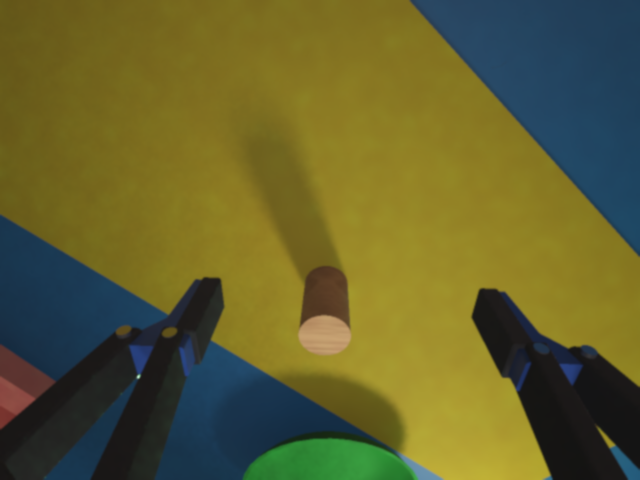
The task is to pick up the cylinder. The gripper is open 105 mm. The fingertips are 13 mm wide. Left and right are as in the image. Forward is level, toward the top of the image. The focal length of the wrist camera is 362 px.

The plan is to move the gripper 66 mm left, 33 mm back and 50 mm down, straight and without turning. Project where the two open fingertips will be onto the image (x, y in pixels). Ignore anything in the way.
(142, 285) and (320, 292)

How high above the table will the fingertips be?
20 mm

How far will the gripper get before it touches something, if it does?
About 70 mm

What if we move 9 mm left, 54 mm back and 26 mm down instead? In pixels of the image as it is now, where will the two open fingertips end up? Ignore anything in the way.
(232, 344) and (422, 352)

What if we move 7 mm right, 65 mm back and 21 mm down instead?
(260, 364) and (450, 373)

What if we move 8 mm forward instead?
(220, 276) and (478, 286)

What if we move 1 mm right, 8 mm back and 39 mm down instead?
(247, 260) and (448, 268)

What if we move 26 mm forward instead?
(214, 237) and (488, 248)

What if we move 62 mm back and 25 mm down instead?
(248, 356) and (436, 364)

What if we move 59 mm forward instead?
(201, 154) and (509, 164)
